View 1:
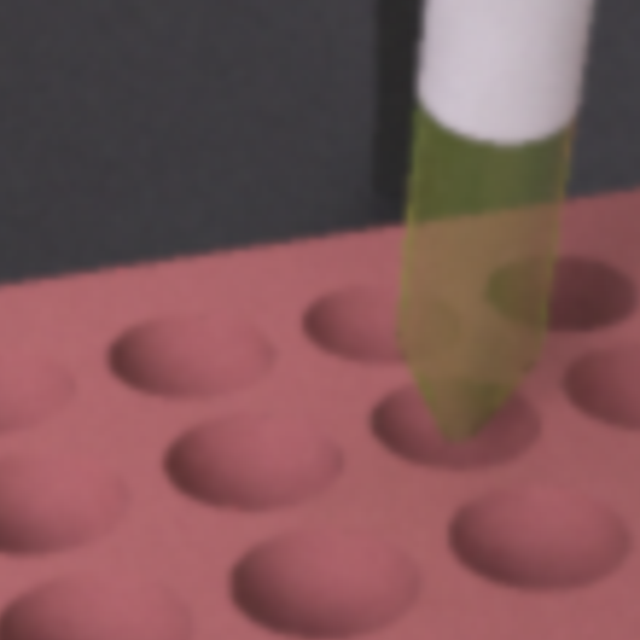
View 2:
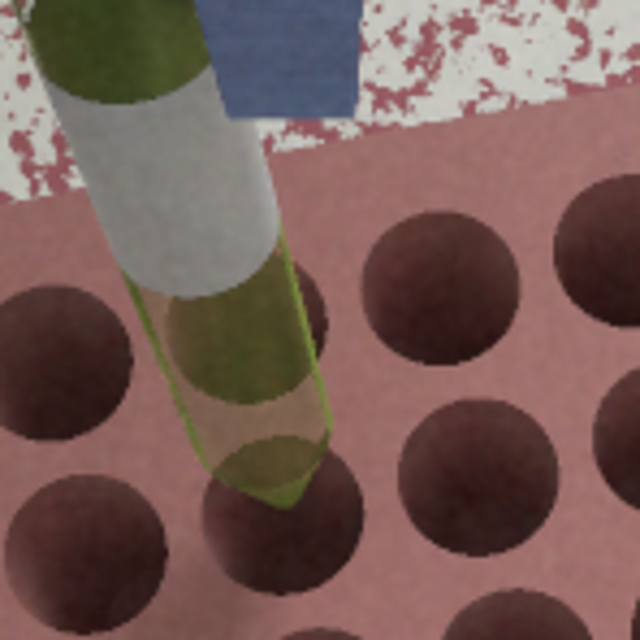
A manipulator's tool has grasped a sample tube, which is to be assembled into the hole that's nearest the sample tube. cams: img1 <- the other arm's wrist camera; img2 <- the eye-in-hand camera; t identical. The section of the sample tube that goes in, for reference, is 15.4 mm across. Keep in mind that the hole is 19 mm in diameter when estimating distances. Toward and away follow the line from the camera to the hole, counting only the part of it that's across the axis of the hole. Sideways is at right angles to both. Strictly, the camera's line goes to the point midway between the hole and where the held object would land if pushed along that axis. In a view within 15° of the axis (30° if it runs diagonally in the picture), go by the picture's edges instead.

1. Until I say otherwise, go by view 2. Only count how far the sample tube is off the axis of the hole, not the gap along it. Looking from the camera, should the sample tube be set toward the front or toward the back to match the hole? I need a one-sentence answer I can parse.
It should be set toward the front.

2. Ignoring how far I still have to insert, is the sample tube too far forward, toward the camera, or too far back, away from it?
It's too far back.

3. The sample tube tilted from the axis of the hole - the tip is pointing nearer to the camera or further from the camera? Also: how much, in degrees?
12° nearer

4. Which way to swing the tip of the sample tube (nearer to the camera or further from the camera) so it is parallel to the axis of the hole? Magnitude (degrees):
12° further

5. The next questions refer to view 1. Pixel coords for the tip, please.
(458, 429)

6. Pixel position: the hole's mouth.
(456, 422)

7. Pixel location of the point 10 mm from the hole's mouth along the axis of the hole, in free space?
(459, 344)

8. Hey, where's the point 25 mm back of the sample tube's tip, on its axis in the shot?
(478, 259)

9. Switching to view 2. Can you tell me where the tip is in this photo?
(283, 493)

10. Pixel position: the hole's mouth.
(282, 515)

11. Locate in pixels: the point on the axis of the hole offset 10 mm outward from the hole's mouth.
(267, 489)

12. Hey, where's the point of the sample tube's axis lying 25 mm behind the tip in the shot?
(241, 367)

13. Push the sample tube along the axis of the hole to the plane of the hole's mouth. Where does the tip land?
(284, 494)

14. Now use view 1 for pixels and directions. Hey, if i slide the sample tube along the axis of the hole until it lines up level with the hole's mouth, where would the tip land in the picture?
(458, 434)

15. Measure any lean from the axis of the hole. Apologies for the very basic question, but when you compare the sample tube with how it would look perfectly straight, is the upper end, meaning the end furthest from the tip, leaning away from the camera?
No

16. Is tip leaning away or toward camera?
away
